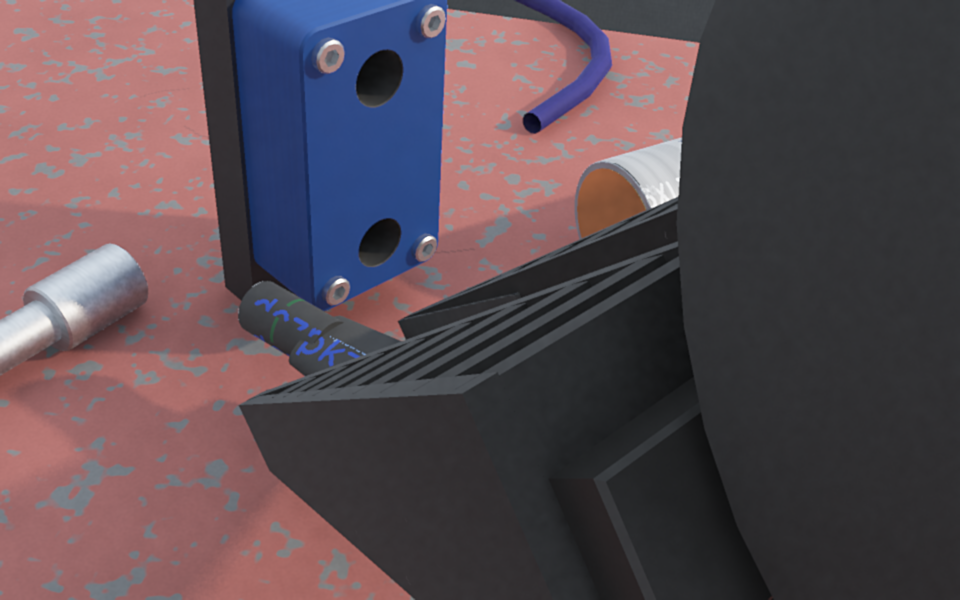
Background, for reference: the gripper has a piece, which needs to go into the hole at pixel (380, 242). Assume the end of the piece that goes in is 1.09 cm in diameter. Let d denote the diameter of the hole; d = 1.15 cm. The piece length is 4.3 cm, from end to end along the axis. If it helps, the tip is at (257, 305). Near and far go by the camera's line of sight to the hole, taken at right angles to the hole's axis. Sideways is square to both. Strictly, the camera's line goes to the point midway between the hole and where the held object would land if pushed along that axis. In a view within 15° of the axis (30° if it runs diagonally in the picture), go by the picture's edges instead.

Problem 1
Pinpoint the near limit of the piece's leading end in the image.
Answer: (244, 296)
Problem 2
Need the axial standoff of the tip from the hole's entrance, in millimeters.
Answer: 1.3 mm
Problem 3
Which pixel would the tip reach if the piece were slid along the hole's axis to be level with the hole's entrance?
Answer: (253, 302)
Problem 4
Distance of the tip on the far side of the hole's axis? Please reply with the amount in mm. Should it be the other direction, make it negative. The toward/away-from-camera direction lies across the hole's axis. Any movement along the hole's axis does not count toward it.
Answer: -19.8
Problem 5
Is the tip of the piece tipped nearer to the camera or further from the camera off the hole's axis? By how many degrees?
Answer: Nearer, 6.2°
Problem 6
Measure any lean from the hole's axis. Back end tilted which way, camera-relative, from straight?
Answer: Away from the camera.
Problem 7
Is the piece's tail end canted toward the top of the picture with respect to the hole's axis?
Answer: Yes
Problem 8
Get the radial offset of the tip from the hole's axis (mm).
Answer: 32.5 mm
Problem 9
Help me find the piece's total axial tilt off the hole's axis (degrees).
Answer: 9.8°
